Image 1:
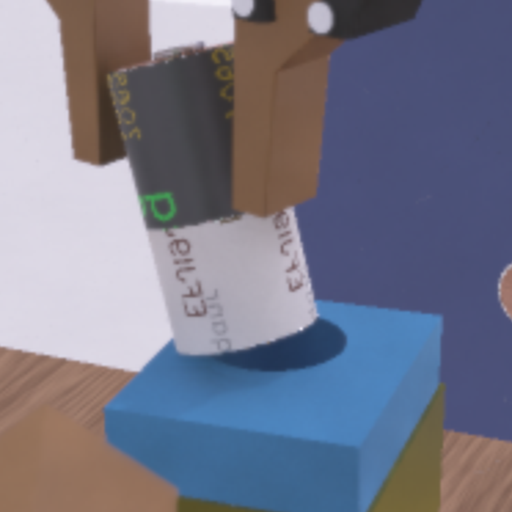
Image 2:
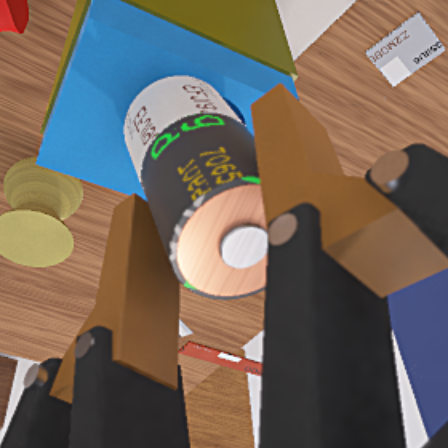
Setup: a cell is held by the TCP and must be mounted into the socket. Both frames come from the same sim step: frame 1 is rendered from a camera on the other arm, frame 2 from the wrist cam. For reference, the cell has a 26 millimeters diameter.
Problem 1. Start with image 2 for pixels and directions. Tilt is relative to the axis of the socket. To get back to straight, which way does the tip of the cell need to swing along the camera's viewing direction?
Toward the camera
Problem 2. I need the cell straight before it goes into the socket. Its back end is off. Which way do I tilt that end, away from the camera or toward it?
Away from the camera.
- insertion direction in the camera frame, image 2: [-0.02, -0.72, 0.70]
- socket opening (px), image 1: (274, 340)
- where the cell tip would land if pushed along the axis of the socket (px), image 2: (176, 118)
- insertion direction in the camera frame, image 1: [0.01, 0.88, 0.47]
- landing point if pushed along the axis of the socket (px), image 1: (247, 353)
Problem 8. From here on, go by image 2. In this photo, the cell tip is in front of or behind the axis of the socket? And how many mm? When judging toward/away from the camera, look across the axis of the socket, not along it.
in front, 5.6 mm
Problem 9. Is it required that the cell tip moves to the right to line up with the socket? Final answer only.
yes
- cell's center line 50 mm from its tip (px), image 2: (243, 243)
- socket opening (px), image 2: (195, 135)
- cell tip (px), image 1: (247, 333)
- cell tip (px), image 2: (176, 127)
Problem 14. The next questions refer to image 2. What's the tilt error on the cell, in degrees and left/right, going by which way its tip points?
14° left
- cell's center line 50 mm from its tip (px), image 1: (179, 54)
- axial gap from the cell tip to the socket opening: 3.8 mm
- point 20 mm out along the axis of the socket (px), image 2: (198, 187)
